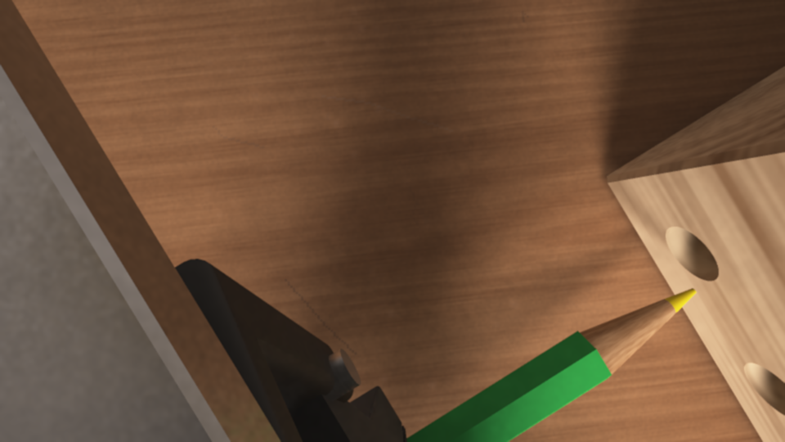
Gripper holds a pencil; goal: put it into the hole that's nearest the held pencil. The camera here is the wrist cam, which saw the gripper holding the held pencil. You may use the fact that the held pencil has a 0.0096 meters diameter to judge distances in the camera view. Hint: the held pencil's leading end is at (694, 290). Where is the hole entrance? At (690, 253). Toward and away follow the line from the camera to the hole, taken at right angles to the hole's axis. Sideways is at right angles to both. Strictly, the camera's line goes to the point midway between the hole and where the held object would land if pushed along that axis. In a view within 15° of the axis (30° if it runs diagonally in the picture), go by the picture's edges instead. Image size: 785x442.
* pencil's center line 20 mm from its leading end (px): (595, 352)
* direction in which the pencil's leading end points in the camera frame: [0.85, -0.52, 0.04]
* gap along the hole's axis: 2.8 mm
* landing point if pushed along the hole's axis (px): (707, 281)
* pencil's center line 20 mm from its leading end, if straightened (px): (595, 352)

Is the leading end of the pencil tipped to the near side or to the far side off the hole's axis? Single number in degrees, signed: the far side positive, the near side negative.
1
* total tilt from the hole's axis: 1°
